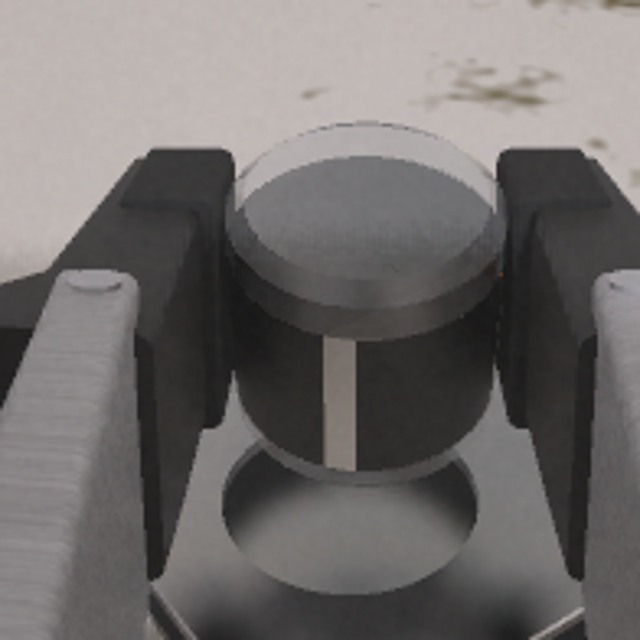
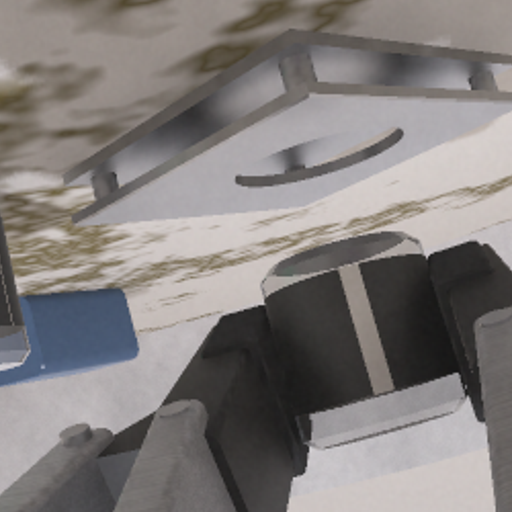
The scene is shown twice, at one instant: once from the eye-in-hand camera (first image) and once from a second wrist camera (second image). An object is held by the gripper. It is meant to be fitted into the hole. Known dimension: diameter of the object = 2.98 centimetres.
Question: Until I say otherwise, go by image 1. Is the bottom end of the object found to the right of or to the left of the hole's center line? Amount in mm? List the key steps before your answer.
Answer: Leading end at (364, 400), hole at (350, 498)
Gap along the axis ≈ 17.9 mm
Pushed straight in, it lands at (364, 498)
Its miss has a component of 14.6 px to the right
Scale that way ≈ 7.99 px/mm
Offset = 14.6 / 7.99 = 1.8 mm
Final answer: right, 1.8 mm

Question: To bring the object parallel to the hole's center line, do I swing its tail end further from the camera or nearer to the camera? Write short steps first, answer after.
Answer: If it were straight, the object would be seen about 46° from end-on
It's seen about 41° from end-on
Its tail end leans 46 - 41 = 5° nearer to the camera, so its leading end points further from the camera
Final answer: further
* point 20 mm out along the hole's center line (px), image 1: (348, 388)
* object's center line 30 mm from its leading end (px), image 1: (366, 215)
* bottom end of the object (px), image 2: (338, 255)
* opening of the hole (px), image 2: (319, 158)
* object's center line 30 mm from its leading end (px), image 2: (384, 415)
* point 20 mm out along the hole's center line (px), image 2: (351, 263)
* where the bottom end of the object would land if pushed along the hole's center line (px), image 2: (310, 161)

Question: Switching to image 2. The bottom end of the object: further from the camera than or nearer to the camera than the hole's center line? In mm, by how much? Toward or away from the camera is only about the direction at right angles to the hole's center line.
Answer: further, 0.2 mm
